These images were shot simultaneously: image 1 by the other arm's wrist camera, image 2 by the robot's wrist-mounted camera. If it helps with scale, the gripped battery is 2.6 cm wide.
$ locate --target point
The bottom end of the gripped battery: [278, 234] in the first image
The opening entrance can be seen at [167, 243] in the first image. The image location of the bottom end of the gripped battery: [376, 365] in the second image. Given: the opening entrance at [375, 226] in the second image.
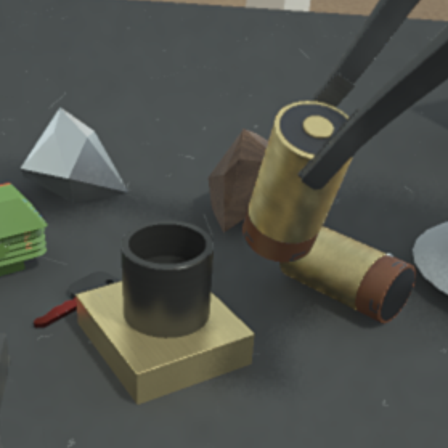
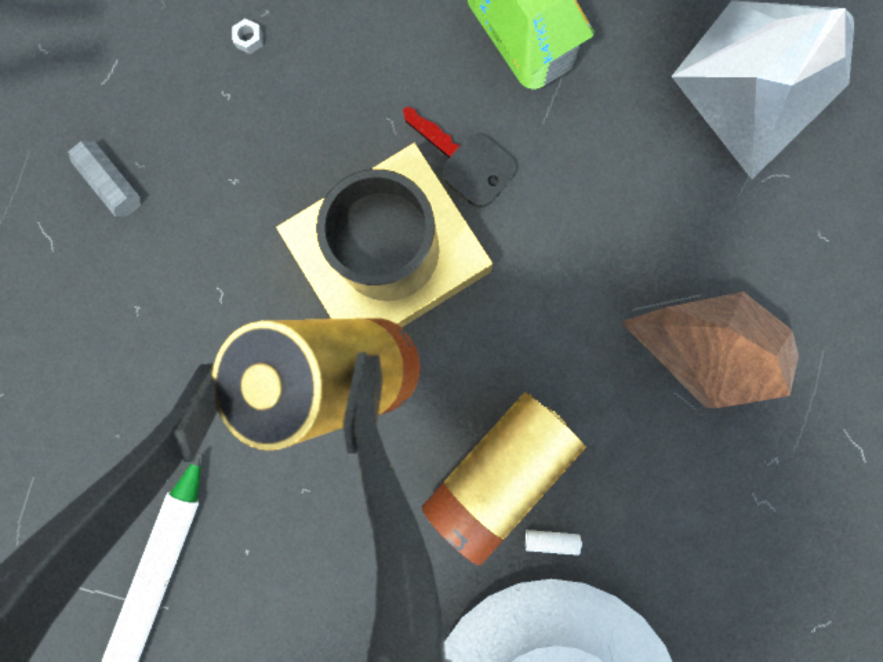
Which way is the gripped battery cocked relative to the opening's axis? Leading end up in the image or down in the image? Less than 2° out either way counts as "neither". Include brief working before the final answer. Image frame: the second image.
Leading end at [376, 365]
50 mm back along its center line: [263, 385]
If it were straight, that would be at [341, 353]
The difference has a component of 31.2 px down in the image
At about 5.07 px/mm, that's 31.2 / 5.07 = 6.2 mm
Its rear end leans asin(6.2 / 50) = 7° that way, so its leading end points up in the image
Answer: up

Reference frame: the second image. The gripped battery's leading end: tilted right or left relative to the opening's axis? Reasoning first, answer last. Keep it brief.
Leading end at [376, 365]
50 mm back along its center line: [263, 385]
If it were straight, that would be at [341, 353]
The difference has a component of 81.2 px left
At about 5.03 px/mm, that's 81.2 / 5.03 = 16.1 mm
Its rear end leans asin(16.1 / 50) = 19° that way, so its leading end points right
Answer: right

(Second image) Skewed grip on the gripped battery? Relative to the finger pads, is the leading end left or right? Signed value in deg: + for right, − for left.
19

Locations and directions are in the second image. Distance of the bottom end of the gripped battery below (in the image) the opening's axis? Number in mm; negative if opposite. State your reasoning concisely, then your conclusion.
Leading end at [376, 365], opening at [375, 226]
Gap along the axis ≈ 4.4 mm
Pushed straight in, it lands at [378, 366]
Its miss has a component of 139.9 px down in the image
Scale that way ≈ 3.52 px/mm
Offset = 139.9 / 3.52 = 39.7 mm
Answer: 39.7

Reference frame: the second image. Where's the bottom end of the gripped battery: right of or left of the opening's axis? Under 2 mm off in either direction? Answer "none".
none

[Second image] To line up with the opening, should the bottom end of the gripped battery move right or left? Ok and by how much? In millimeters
left, 1.4 mm

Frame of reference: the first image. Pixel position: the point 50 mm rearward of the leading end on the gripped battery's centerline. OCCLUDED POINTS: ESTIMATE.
[317, 128]

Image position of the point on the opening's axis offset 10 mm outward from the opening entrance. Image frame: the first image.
[167, 219]

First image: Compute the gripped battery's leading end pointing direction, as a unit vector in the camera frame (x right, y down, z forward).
[-0.07, 0.58, 0.81]

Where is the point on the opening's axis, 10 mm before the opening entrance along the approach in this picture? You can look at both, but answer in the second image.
[370, 216]

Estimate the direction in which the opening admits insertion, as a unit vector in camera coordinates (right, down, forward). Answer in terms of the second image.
[0.03, 0.11, 0.99]

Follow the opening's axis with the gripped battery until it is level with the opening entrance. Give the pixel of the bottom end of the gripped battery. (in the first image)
[277, 244]

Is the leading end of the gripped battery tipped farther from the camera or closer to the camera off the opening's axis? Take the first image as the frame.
farther

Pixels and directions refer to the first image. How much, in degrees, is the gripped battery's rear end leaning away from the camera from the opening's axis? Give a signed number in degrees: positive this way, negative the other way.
-19
